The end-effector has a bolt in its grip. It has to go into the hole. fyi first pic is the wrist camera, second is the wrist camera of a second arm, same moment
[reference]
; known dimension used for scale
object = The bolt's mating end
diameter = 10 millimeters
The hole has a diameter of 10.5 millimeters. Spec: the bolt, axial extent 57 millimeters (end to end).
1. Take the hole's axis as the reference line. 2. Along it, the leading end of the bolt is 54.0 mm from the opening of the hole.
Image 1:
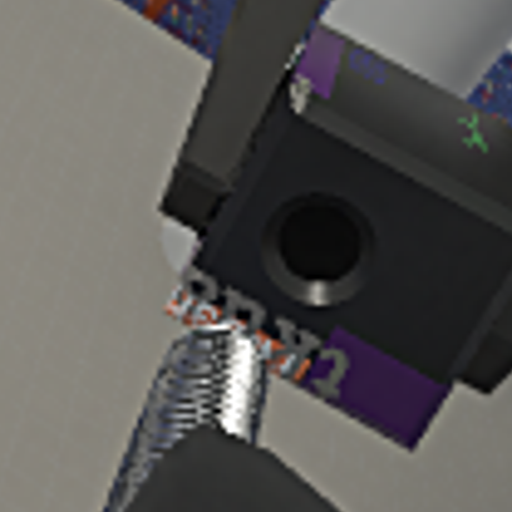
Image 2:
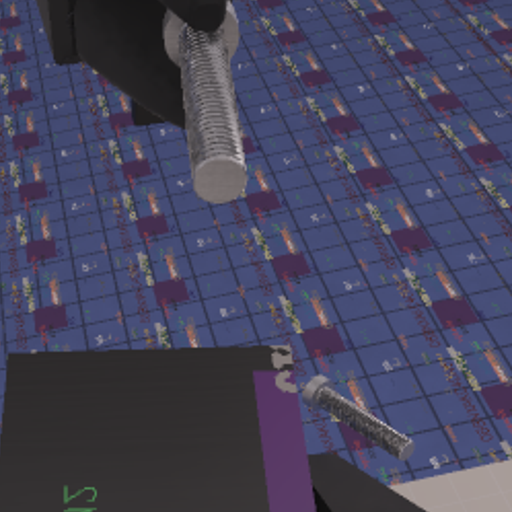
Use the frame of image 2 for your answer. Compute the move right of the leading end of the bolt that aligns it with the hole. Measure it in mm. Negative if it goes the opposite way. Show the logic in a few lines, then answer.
Tip at (220, 181), hole at (188, 419)
Gap along the axis ≈ 54.0 mm
Pushed straight in, it lands at (244, 406)
Its miss has a component of 56.9 px right
Scale that way ≈ 7.09 px/mm
Offset = 56.9 / 7.09 = 8.0 mm
=> -8.0
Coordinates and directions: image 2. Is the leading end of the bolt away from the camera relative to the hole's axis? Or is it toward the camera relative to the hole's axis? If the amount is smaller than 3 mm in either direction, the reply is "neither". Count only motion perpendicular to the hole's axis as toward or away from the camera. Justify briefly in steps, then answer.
Image 2: tip at (220, 181), hole at (188, 419)
Image 1: tip at (215, 373), hole at (318, 248)
Let g be the gap along the axis, d the offset away from image 2's camera, and s the offset to the right in image 2
s ≈ 8.0 mm
In image 2 it looks 41.0 mm out along the axis: 0.73 g - 0.68 d + 0.03 s = 41.0
In image 1 it looks 13.0 mm out along the axis: 0.32 g + 0.88 d - 0.36 s = 13.0
Solving: g = 54.3 mm, d = -1.7 mm
=> neither
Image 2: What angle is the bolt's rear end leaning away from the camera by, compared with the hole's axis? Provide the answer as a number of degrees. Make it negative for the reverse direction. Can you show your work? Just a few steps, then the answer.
Tip at (220, 181)
50 mm back along its center line: (201, 40)
If it were straight, that would be at (204, 38)
The difference has a component of 1.1 px away from the camera
At about 4.66 px/mm, that's 1.1 / 4.66 = 0.2 mm
Its rear end leans asin(0.2 / 50) = 0° that way
=> 0
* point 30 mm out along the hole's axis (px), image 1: (299, 338)
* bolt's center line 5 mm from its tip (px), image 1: (208, 396)
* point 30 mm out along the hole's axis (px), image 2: (180, 283)
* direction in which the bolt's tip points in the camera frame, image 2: [0.04, 0.76, -0.65]
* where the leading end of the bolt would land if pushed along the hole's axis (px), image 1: (272, 202)
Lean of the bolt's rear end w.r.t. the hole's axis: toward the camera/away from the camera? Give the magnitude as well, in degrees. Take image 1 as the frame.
0 degrees
